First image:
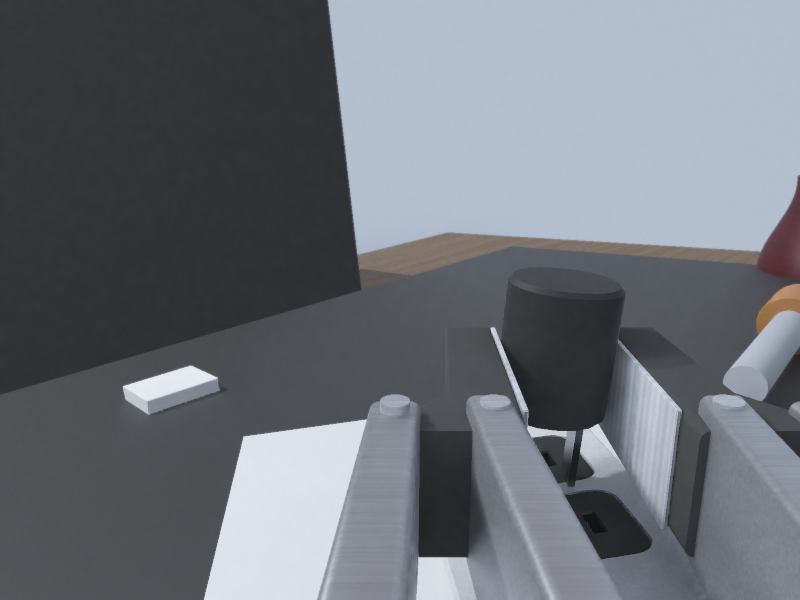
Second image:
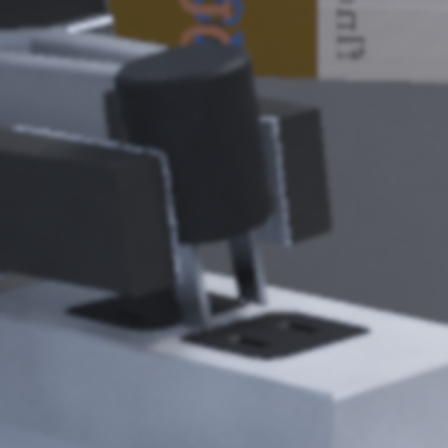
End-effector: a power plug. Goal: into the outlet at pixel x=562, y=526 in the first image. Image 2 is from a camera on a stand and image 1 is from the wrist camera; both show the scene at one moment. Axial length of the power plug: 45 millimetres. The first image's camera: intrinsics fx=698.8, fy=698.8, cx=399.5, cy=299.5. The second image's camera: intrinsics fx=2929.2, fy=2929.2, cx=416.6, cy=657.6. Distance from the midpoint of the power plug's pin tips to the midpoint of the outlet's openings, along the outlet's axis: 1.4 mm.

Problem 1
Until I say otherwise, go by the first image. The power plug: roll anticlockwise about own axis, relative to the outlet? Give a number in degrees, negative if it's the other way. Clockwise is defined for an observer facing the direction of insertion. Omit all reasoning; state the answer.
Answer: -7
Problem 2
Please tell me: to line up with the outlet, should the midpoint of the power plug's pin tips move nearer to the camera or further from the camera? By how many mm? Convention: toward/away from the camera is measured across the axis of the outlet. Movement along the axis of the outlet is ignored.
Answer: nearer, 16 mm
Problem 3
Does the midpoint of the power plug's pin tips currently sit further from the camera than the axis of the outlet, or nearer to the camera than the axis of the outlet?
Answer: further
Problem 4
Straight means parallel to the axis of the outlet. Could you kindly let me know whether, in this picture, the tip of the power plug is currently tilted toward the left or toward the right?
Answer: The tip is tilted toward the left.
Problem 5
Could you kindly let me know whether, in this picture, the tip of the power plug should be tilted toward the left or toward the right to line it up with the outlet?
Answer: The tip should be tilted toward the right.
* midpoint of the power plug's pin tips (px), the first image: (538, 478)
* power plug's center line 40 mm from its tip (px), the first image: (563, 302)
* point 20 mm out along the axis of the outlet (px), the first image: (557, 431)
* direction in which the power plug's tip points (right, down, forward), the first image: [-0.07, 0.96, 0.28]
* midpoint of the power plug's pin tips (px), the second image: (226, 316)
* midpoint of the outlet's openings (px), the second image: (158, 307)
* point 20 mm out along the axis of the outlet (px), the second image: (155, 193)
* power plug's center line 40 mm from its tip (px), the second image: (185, 89)
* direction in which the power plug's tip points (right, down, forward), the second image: [0.14, 0.89, 0.44]
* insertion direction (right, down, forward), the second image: [-0.01, 0.93, 0.36]
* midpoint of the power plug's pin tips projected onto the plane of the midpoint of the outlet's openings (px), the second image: (226, 324)
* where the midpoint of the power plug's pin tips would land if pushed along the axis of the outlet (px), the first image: (538, 484)
